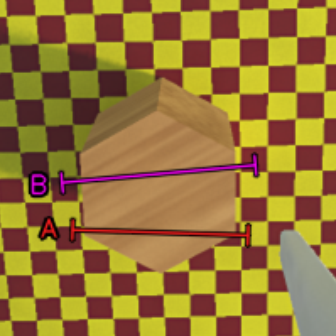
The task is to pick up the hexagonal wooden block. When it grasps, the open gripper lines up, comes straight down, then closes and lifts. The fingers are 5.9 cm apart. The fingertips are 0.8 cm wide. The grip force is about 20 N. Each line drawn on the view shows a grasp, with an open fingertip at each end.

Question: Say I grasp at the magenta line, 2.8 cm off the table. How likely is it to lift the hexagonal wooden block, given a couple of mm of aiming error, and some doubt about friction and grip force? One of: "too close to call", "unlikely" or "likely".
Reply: likely
